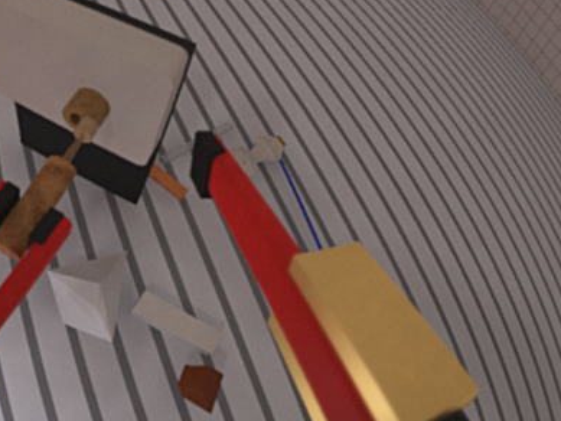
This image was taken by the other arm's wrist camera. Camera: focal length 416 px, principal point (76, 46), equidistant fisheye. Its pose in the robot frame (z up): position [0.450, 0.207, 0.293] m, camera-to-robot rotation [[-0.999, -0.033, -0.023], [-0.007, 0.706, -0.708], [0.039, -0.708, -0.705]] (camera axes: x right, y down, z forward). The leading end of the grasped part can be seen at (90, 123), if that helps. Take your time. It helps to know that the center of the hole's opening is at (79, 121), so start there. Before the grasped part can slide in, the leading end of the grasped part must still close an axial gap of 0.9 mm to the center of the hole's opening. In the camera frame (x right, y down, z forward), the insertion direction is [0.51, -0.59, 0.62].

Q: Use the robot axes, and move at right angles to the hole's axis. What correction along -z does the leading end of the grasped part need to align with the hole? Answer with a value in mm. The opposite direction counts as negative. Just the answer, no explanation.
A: +4.1
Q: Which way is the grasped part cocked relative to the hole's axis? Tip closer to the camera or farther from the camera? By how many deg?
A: Farther, 1°
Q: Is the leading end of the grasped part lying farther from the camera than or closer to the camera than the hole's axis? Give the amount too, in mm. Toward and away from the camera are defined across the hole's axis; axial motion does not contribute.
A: Closer, 5.8 mm
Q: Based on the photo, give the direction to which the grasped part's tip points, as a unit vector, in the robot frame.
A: [-0.47, -0.88, -0.01]
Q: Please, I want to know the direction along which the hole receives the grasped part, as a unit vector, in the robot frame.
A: [-0.51, -0.86, 0.00]
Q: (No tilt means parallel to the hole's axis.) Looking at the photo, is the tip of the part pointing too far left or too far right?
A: It's pointing too far left.
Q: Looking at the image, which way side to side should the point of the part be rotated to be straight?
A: Right
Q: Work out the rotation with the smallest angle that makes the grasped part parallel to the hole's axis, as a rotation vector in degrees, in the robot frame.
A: [0, 0, -2]
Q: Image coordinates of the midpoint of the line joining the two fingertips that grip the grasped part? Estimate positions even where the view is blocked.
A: (35, 208)
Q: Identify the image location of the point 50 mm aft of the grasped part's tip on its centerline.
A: (34, 207)
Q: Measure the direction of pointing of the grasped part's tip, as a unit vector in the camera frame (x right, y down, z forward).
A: [0.48, -0.60, 0.64]
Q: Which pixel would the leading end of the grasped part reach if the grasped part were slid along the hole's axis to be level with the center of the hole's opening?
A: (91, 122)
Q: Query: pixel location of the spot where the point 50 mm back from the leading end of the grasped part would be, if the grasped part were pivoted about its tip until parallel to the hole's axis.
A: (30, 205)
